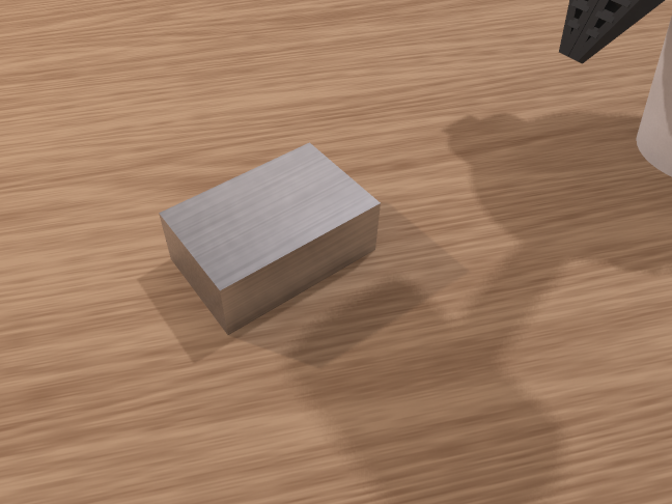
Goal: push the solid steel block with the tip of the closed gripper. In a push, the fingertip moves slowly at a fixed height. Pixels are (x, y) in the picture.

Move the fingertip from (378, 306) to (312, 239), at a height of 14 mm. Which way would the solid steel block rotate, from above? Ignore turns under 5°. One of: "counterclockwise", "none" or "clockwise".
counterclockwise
